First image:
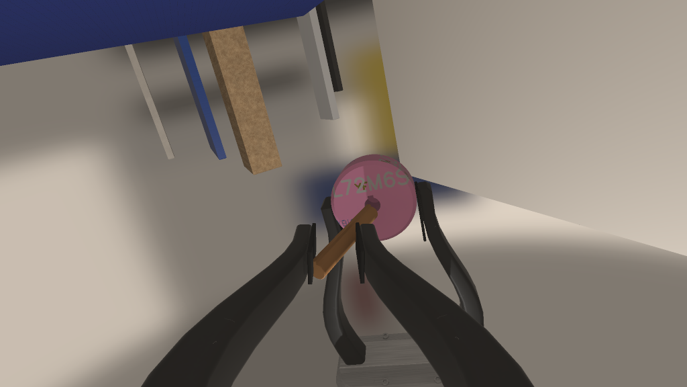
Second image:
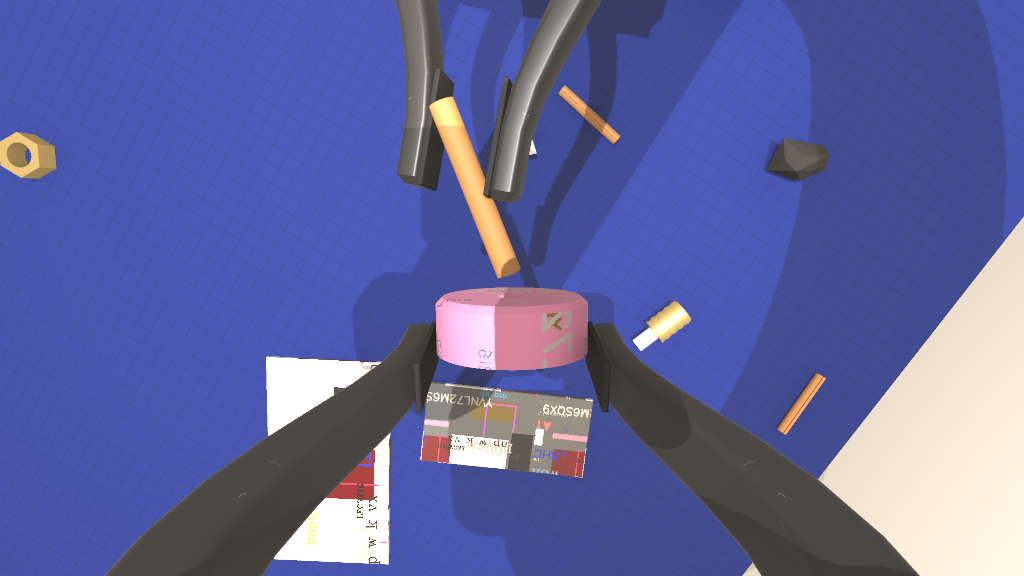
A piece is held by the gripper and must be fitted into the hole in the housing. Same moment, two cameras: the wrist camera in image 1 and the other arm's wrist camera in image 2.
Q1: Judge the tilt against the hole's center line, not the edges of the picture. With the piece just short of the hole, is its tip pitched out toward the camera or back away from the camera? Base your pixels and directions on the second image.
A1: Back away from the camera
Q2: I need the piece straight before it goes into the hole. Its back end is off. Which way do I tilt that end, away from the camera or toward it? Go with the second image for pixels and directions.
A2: Away from the camera.
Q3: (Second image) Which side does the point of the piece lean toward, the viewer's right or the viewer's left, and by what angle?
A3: The viewer's right, 21°
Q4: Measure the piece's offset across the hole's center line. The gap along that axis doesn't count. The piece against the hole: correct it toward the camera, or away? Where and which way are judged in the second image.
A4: away
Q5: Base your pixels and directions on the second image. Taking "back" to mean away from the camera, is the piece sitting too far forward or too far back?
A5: too far forward
